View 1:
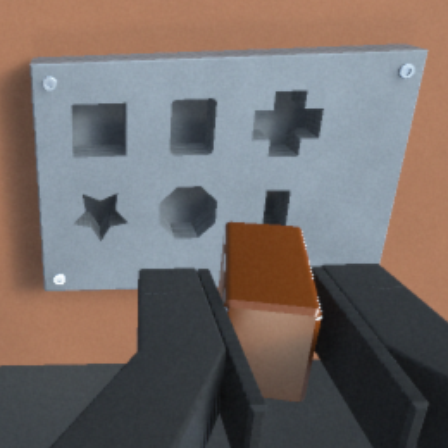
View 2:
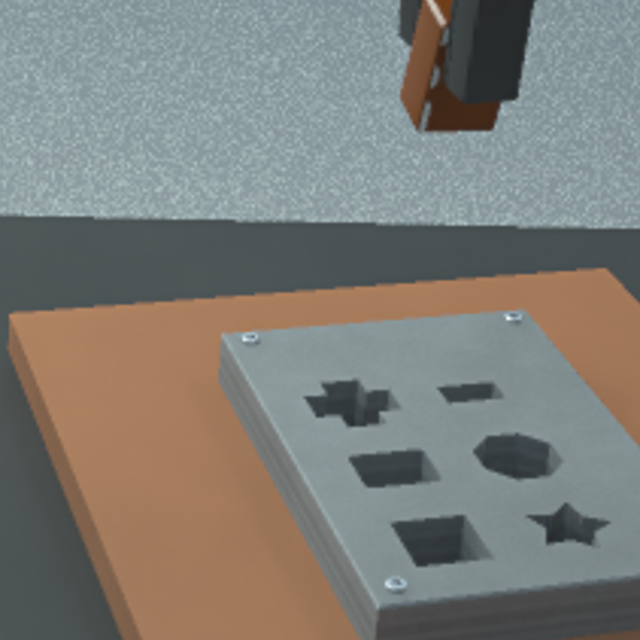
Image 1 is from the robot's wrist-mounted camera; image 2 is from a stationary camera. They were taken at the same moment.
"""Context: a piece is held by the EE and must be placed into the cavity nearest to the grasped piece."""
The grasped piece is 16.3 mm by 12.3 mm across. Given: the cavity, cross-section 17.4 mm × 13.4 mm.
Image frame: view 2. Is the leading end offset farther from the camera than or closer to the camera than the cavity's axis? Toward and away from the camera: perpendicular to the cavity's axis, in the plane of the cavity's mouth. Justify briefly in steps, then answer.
View 2: leading end at [445, 115], cavity at [395, 468]
View 1: leading end at [257, 263], cavity at [192, 127]
Let g be the gap along the axis, d the offset away from view 2's camera, and s the offset to the right in view 2
s ≈ 2.5 mm
In view 2 it looks 68.9 mm out along the axis: 0.86 g + 0.51 d = 68.9
In view 1 it looks 25.8 mm out along the axis: 0.33 g + 0.8 d + 0.51 s = 25.8
Solving: g = 82.0 mm, d = -3.2 mm
Answer: Closer

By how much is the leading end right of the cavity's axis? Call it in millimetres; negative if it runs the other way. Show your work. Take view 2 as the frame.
Leading end at [445, 115], cavity at [395, 468]
Gap along the axis ≈ 82.0 mm
Pushed straight in, it lands at [405, 476]
Its miss has a component of 11.7 px right
Scale that way ≈ 4.72 px/mm
Offset = 11.7 / 4.72 = 2.5 mm
Answer: 2.5

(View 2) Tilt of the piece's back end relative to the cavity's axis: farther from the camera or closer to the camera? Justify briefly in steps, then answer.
If it were straight, the piece would be seen about 68° from end-on
It's seen about 57° from end-on
Its back end leans 68 - 57 = 11° closer to the camera, so its leading end points farther from the camera
Answer: Closer
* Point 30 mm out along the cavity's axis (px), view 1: [214, 159]
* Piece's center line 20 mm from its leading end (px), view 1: [263, 335]
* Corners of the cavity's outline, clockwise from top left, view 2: [346, 456], [422, 448], [444, 480], [366, 488]
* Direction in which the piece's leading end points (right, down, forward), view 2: [-0.16, 0.74, 0.65]
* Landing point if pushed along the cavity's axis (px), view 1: [180, 131]

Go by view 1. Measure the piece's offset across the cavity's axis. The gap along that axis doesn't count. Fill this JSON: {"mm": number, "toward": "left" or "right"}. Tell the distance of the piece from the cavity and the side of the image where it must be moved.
{"mm": 3.7, "toward": "right"}

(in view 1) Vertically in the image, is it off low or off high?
Low
